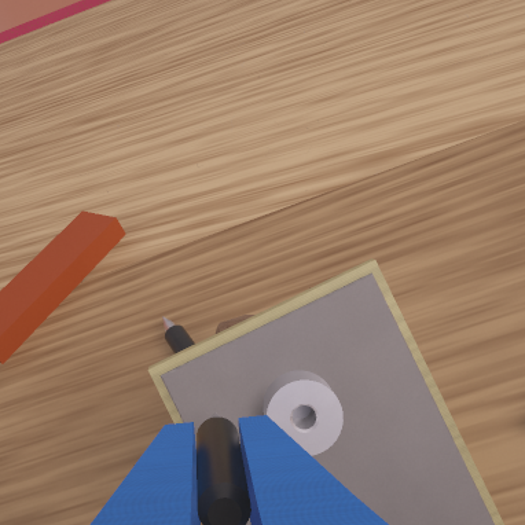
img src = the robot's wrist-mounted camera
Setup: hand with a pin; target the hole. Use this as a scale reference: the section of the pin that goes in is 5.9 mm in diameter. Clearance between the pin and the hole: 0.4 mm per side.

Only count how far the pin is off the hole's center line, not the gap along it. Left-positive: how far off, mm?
24 mm

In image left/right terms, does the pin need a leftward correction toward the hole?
No

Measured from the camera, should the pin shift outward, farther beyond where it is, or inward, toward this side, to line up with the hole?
Outward

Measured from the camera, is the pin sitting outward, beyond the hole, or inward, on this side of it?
Inward

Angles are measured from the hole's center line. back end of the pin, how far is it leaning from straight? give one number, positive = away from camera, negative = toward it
+2°

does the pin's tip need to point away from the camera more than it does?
yes
